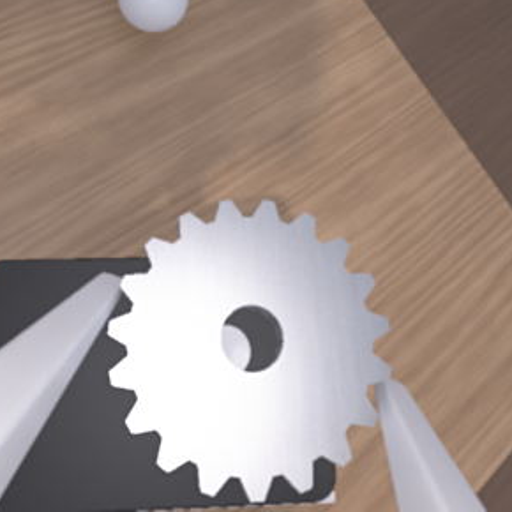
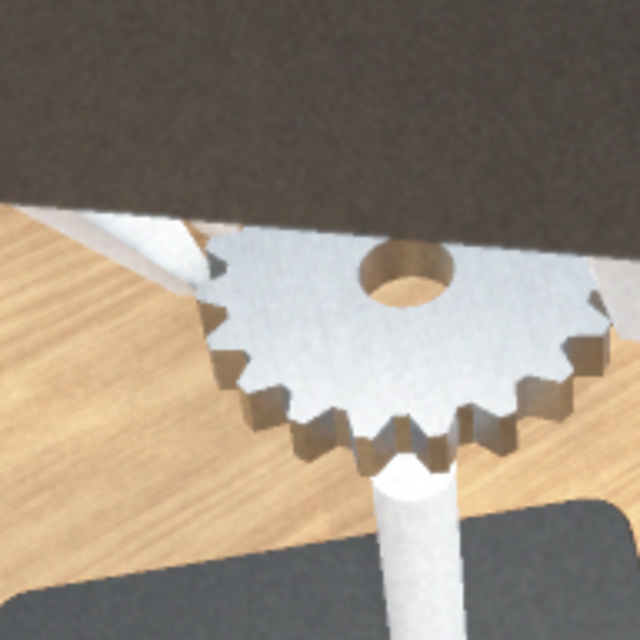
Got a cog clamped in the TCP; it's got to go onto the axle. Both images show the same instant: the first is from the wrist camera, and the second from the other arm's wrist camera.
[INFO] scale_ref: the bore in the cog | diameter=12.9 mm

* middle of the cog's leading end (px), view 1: (246, 340)
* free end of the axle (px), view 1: (225, 351)
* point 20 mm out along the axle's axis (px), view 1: (233, 346)
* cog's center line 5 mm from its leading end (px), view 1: (249, 339)
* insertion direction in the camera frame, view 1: [-0.08, 0.39, 0.92]
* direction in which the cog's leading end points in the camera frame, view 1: [-0.08, 0.39, 0.92]
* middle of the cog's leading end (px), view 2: (409, 312)
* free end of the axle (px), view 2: (412, 466)
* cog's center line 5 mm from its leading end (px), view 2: (407, 288)
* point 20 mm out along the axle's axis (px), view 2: (404, 381)
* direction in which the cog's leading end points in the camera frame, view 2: [0.18, 0.53, 0.83]
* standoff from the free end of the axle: 3.37 cm
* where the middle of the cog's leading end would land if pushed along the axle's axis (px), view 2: (422, 462)
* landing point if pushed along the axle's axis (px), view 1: (231, 349)
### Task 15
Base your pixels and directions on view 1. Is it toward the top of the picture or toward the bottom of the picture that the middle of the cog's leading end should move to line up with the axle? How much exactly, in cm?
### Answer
0.05 cm down
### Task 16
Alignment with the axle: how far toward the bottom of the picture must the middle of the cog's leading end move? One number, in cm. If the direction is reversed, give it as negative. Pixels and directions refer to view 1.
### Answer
0.05
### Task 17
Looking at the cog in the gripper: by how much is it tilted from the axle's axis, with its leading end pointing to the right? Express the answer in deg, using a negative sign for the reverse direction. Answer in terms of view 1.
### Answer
0
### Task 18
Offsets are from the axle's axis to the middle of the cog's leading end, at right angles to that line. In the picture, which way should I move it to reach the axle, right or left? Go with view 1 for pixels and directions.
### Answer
left
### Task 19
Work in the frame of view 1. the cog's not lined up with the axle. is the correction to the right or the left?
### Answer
to the left
